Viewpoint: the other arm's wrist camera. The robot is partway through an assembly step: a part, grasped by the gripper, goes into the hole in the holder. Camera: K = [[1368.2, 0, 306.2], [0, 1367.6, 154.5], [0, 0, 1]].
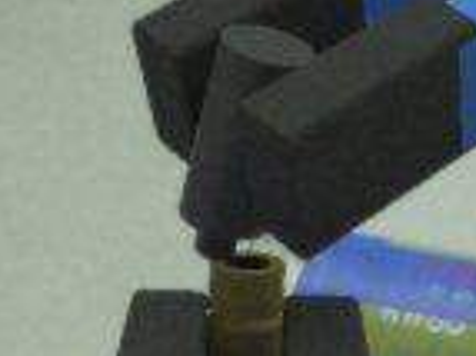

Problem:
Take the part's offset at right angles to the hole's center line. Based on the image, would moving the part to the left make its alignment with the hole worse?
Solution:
Yes

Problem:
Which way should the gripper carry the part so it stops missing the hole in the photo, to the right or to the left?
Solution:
It should carry it to the right.

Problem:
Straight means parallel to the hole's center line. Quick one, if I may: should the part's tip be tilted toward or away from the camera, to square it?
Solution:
Toward

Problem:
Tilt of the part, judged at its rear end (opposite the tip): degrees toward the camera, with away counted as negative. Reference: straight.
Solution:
12.8°

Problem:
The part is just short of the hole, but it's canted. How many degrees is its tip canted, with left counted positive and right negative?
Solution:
+11.4°

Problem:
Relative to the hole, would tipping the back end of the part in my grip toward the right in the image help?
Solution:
No

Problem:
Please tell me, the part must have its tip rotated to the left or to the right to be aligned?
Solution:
To the right.
